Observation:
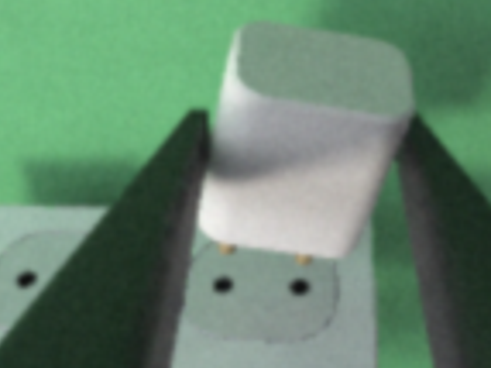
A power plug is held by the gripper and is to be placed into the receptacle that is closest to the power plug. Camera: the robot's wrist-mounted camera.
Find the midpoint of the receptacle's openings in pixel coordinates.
[261, 286]
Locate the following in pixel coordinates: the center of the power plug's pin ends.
[265, 254]
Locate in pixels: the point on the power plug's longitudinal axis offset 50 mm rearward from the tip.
[310, 110]
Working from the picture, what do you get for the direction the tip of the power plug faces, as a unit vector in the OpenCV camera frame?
[-0.22, 0.76, 0.61]
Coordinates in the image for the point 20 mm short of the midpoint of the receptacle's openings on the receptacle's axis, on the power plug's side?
[259, 234]
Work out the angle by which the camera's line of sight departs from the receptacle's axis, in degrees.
35.6°
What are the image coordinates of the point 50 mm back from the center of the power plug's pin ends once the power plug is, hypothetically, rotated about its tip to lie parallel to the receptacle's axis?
[259, 104]
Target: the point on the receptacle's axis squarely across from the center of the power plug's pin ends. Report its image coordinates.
[260, 263]
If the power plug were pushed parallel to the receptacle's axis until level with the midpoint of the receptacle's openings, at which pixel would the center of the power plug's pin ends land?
[266, 276]
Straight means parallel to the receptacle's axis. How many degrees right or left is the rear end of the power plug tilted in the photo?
12.4° right.
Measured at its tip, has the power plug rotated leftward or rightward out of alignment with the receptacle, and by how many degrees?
Leftward, 12.4°
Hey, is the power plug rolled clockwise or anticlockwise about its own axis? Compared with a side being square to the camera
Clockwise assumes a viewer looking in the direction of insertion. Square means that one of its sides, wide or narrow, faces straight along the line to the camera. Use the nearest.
Anticlockwise
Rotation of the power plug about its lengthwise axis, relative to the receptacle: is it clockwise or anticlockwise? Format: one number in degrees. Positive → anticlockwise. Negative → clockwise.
+1.9
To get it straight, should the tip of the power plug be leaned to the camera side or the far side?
Lean it 1.7° to the camera side.
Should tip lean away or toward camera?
toward
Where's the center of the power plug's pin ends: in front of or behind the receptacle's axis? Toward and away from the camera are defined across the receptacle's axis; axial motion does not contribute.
Behind
